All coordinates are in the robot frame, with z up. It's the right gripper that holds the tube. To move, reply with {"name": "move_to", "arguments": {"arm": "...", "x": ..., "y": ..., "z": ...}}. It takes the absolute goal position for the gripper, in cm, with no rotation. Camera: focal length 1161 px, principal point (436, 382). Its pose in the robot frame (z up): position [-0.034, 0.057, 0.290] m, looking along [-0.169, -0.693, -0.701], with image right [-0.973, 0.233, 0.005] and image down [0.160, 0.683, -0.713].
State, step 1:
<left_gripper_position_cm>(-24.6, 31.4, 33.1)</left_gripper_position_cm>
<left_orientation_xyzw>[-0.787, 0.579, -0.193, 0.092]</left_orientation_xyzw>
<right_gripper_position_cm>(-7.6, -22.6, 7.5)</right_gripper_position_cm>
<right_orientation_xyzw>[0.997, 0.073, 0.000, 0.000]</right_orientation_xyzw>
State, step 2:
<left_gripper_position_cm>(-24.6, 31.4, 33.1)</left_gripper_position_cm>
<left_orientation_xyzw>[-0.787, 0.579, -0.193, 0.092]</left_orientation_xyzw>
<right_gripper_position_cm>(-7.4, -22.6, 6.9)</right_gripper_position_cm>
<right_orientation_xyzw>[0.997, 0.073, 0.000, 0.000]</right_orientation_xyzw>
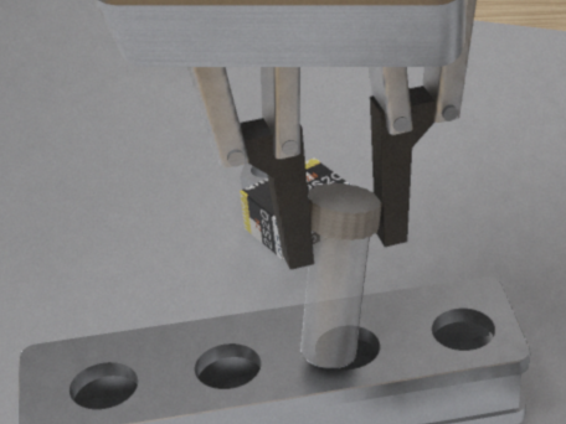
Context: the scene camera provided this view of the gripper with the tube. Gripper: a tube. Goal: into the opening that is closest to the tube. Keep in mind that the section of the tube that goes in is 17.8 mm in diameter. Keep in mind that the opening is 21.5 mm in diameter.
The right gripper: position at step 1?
(-7.6, -22.6, 7.5)
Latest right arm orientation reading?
[0.997, 0.073, 0.000, 0.000]
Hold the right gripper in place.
{"name": "move_to", "arguments": {"arm": "right", "x": -7.4, "y": -22.6, "z": 6.9}}
